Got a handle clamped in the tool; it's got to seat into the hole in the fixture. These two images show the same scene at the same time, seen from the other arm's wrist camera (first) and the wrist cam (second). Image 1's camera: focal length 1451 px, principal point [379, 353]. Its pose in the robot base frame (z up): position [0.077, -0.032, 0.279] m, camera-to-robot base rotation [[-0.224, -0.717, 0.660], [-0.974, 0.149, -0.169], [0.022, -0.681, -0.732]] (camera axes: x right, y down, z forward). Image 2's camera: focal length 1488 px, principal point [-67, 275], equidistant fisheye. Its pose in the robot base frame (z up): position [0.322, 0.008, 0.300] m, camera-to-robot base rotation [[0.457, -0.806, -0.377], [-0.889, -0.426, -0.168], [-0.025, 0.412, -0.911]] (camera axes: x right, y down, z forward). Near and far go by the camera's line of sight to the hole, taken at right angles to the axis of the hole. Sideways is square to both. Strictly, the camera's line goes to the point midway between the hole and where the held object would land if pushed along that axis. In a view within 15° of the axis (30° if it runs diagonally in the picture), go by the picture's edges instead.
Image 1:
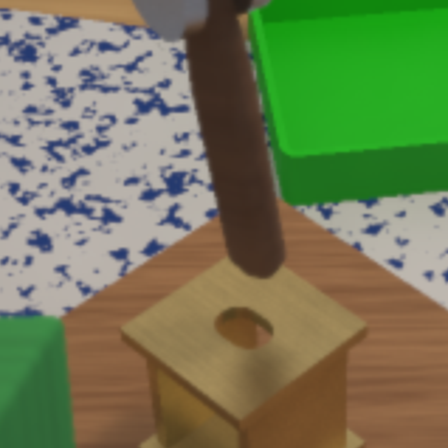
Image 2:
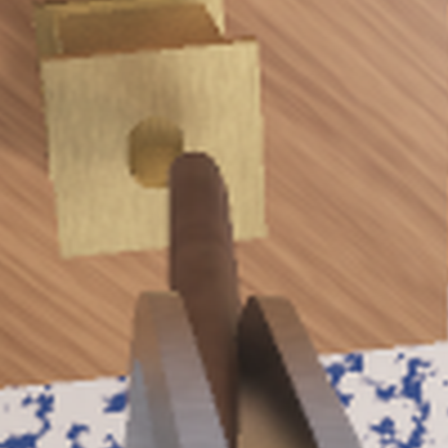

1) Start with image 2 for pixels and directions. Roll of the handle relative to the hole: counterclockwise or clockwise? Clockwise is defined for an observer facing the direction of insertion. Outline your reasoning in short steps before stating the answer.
Across its leading end, its midline runs from [182, 182] to [211, 171]
Matched to the hole, that would run from [181, 177] to [212, 176]
So it's rolled about 18° counterclockwise
=> Counterclockwise
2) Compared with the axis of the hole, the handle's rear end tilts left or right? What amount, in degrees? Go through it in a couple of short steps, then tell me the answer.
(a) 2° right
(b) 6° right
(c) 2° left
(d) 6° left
Leading end at [197, 176]
50 mm back along its center line: [206, 320]
If it were straight, that would be at [254, 325]
The difference has a component of 43.3 px left
At about 8.43 px/mm, that's 43.3 / 8.43 = 5.1 mm
Its rear end leans asin(5.1 / 50) = 6° that way, so its leading end points right
=> d
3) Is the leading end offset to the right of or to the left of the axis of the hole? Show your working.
Leading end at [197, 176], hole at [155, 153]
Gap along the axis ≈ 12.1 mm
Pushed straight in, it lands at [186, 149]
Its miss has a component of 29.9 px right
Scale that way ≈ 6.37 px/mm
Offset = 29.9 / 6.37 = 4.7 mm
=> Right
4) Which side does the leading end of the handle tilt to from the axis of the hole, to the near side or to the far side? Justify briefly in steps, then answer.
If it were straight, the handle would be seen about 22° from end-on
It's seen about 20° from end-on
Its rear end leans 22 - 20 = 2° to the near side, so its leading end points to the far side
=> Far side
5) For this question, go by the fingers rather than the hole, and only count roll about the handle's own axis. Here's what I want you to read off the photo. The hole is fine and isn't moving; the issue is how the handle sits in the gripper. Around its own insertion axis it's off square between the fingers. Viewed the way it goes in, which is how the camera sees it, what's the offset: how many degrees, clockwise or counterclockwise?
27 degrees counterclockwise
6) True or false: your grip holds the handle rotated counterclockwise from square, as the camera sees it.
True
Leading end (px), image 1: [259, 268]
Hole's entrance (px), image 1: [243, 327]
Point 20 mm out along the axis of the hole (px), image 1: [238, 249]
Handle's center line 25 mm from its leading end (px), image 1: [240, 169]
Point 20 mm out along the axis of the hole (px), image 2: [171, 199]
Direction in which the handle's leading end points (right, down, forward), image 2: [0.14, -0.40, 0.91]
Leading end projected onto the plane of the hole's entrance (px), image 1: [262, 314]
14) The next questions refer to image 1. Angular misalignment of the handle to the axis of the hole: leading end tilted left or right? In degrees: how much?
6° right
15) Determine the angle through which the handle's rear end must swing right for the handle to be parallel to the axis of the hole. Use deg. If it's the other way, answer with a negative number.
6
